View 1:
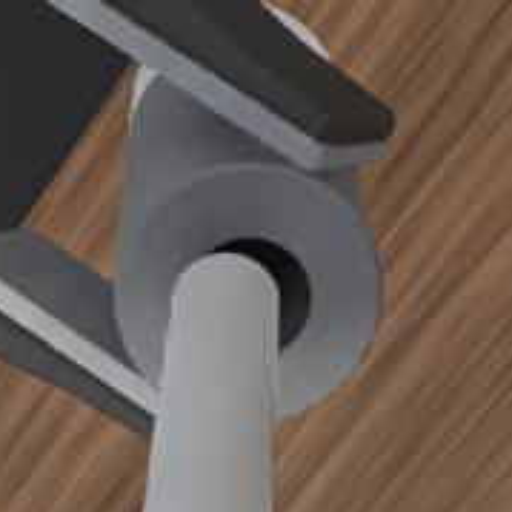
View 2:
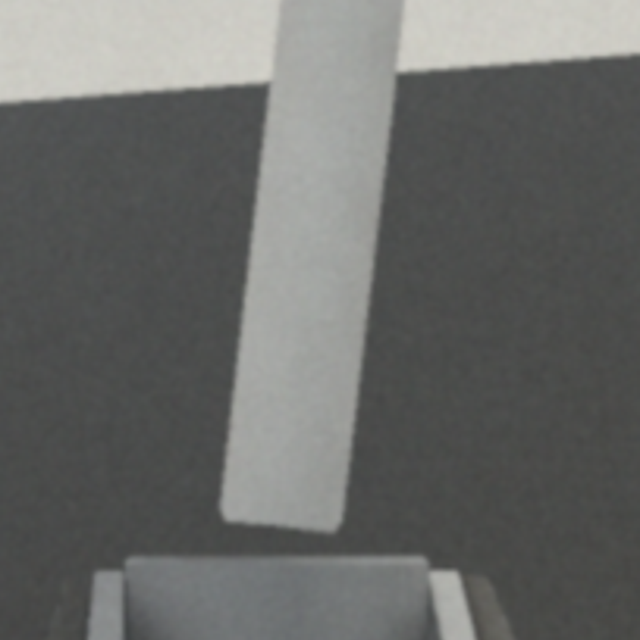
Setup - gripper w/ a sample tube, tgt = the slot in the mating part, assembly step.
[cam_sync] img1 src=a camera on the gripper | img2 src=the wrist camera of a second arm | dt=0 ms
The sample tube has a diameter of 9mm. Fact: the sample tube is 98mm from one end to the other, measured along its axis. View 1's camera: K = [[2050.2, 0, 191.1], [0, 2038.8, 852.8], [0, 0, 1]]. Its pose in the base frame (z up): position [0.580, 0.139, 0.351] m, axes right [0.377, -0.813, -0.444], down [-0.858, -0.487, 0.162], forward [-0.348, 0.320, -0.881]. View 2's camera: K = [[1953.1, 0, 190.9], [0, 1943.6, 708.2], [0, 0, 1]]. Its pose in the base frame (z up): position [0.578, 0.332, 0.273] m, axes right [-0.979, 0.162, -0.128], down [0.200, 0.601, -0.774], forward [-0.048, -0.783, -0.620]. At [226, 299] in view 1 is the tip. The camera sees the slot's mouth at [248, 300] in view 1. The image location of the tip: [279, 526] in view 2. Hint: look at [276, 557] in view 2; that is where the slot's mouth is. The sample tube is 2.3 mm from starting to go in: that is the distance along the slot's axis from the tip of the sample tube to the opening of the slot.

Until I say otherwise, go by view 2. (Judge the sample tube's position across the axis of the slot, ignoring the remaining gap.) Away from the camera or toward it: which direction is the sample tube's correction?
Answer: Away from the camera.
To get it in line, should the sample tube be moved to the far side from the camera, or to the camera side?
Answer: To the far side from the camera, 2 mm.
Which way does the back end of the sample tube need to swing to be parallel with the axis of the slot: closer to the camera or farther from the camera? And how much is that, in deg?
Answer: 0 degrees
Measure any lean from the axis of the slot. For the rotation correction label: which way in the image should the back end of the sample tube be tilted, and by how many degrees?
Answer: Left, 7°
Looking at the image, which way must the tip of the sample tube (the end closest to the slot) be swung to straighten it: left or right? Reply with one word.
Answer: right
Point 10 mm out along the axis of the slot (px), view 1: [251, 342]
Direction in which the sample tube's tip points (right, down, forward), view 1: [0.05, -0.65, 0.76]
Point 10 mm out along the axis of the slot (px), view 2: [276, 423]
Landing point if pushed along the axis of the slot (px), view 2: [279, 557]
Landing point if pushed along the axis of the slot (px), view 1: [225, 290]
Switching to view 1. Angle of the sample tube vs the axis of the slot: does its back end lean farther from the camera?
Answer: Yes
